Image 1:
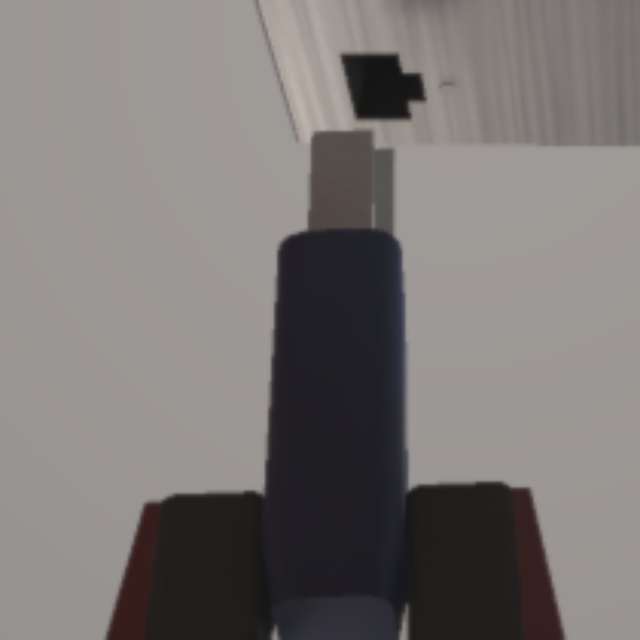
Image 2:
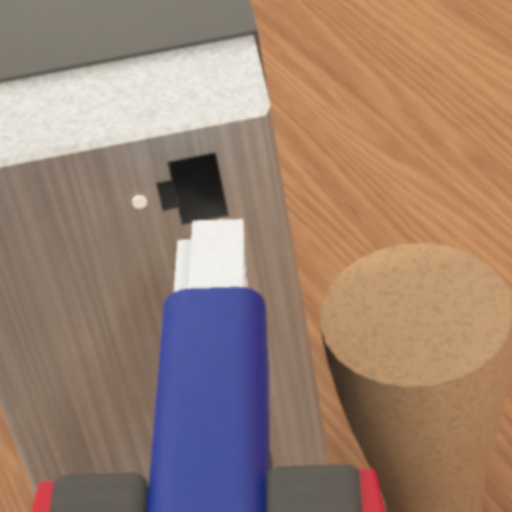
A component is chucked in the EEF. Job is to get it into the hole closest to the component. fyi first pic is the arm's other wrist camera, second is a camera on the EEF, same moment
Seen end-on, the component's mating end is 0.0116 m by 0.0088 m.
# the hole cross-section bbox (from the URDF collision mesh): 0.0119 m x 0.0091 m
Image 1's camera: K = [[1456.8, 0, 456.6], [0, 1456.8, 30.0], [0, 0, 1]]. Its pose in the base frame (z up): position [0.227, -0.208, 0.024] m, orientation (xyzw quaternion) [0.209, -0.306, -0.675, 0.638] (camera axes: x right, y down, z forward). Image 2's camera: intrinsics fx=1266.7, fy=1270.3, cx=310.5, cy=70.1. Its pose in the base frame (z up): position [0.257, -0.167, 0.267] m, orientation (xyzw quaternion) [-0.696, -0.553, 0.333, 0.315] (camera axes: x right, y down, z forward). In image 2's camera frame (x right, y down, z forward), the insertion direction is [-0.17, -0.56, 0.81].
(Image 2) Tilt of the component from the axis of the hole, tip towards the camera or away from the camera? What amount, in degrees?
0°
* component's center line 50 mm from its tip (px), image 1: (336, 612)
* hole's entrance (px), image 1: (376, 87)
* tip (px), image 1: (346, 162)
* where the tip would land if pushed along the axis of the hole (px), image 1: (361, 80)
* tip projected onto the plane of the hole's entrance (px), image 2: (211, 193)
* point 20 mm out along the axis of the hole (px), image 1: (351, 228)
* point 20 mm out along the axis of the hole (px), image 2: (213, 288)
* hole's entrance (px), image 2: (198, 189)
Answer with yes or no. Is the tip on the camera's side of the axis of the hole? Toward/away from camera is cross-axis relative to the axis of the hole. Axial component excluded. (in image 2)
no
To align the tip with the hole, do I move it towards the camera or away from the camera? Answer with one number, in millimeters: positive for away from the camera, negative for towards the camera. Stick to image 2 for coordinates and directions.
-1.2
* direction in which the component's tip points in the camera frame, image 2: [-0.03, -0.58, 0.81]
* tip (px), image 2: (220, 251)
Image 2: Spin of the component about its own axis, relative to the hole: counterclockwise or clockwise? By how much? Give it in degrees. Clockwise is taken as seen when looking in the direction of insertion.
clockwise, 5°
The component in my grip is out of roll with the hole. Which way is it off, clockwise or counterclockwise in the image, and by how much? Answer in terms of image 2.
Clockwise, by 5°.
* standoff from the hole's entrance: 12.0 mm
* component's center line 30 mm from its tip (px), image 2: (214, 433)
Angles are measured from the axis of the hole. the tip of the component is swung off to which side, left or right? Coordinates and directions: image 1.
left
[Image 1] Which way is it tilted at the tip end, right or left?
left
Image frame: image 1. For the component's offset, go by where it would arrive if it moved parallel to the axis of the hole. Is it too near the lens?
Yes
